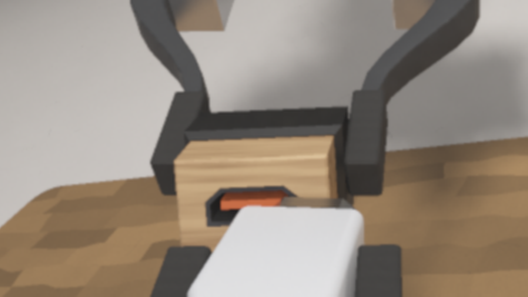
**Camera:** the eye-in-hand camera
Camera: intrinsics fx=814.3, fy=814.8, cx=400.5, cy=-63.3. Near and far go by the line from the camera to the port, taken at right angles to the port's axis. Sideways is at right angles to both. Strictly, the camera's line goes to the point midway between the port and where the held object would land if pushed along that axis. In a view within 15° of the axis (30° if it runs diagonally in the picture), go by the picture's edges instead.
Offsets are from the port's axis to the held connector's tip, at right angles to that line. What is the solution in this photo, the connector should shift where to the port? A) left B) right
A
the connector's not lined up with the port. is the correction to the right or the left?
to the left
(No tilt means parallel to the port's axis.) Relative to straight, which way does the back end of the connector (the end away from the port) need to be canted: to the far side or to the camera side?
Camera side
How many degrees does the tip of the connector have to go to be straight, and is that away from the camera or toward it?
5°, away from the camera
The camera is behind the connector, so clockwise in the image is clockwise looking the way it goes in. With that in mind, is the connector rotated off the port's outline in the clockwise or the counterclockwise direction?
It's rotated off in the clockwise direction.
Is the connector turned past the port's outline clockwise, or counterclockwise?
clockwise
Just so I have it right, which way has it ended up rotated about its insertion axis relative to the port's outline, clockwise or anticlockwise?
Clockwise
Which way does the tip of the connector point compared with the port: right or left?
Right
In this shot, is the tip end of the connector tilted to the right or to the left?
It's tilted to the right.
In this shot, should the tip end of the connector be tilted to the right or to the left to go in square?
It should be tilted to the left.
